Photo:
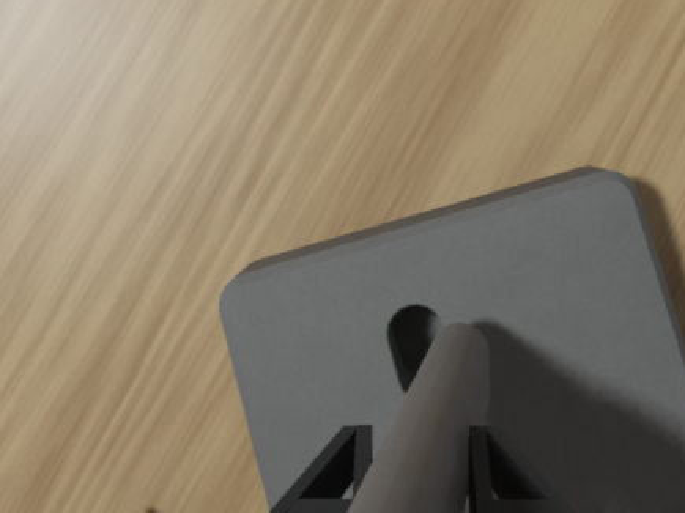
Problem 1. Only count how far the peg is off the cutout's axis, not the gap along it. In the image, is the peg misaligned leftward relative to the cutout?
No

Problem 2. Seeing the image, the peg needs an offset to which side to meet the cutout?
The left

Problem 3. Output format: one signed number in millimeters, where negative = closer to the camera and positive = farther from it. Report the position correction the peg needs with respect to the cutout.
-1.8

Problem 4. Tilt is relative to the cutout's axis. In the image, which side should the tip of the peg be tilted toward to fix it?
Left

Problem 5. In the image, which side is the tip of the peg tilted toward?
Right

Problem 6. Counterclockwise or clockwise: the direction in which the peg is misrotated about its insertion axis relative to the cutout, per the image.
clockwise
